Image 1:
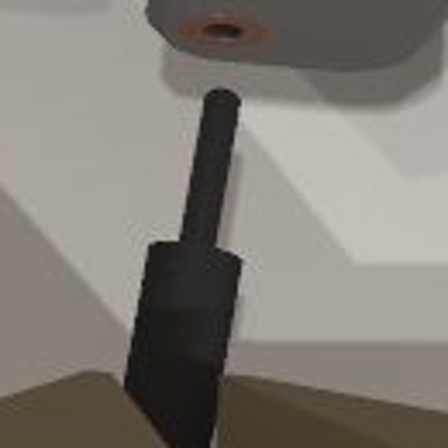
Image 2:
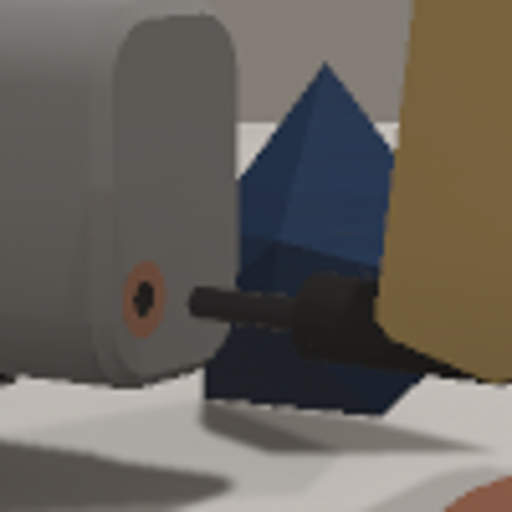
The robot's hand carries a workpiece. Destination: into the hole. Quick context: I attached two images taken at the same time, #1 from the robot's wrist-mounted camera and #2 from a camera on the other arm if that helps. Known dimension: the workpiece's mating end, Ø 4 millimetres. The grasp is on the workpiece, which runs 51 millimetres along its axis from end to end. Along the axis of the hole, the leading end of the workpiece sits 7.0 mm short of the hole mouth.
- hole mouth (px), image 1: (223, 31)
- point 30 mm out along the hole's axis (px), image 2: (358, 321)
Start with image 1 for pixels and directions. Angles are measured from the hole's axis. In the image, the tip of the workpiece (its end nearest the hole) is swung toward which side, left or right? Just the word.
right
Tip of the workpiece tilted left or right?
Right
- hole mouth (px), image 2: (144, 299)
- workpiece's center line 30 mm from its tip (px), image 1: (176, 365)
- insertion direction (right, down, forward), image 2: [-0.85, -0.14, 0.52]
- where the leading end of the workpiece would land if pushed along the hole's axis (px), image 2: (146, 296)
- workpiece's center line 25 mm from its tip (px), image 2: (365, 323)
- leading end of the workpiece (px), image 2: (194, 301)
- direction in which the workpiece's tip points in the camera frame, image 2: [-0.79, -0.16, 0.59]
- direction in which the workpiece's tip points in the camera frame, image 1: [0.18, -0.97, 0.14]
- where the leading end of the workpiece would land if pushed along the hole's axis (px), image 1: (228, 30)
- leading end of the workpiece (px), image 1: (223, 92)
